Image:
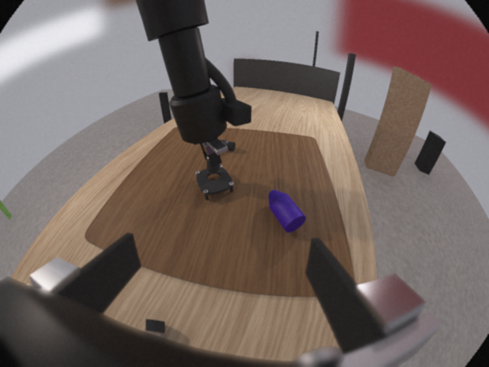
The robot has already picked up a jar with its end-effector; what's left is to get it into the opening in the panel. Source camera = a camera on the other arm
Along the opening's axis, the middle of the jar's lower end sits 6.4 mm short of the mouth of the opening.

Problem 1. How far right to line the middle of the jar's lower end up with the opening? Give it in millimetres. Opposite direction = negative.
+0.2
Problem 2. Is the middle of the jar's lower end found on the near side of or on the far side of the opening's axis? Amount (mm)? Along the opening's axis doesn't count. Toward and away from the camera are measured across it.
Unclear from this view: probably between 0.0 mm and 11.0 mm to the far side. I'd look again from closer, or from another side.
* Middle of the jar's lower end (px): [213, 171]
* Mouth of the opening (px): [213, 175]
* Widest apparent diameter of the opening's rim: 14 px
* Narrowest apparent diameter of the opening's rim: 9 px
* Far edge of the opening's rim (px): [213, 171]
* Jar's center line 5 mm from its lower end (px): [213, 168]
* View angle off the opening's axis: 51°
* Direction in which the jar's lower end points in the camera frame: [-0.11, 0.76, 0.64]
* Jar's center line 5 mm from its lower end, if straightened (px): [212, 168]
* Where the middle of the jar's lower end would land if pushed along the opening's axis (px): [213, 174]
